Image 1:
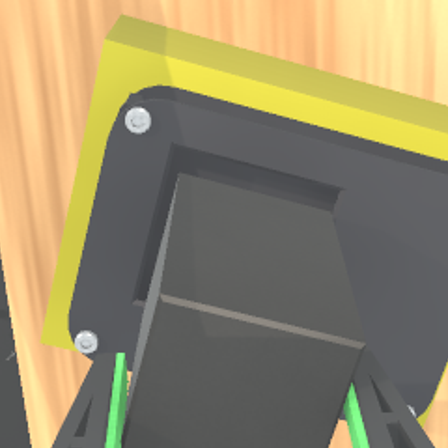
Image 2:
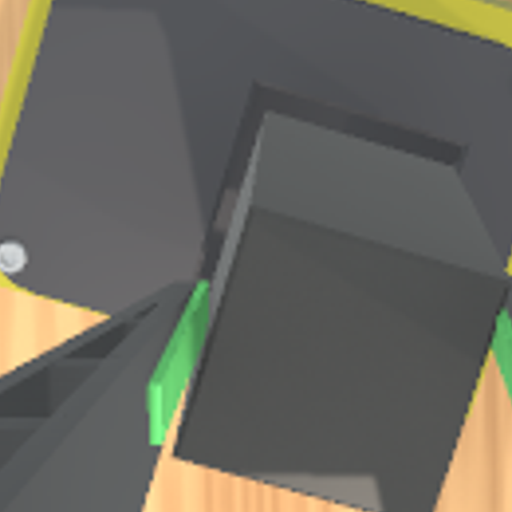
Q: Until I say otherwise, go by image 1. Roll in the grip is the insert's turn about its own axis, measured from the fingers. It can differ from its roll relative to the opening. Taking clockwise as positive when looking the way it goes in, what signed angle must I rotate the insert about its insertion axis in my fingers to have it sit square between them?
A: -19°
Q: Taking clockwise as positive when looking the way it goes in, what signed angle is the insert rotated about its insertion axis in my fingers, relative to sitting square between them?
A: 19°
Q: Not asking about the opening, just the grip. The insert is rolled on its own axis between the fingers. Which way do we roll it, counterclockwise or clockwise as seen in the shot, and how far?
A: Counterclockwise, 19°
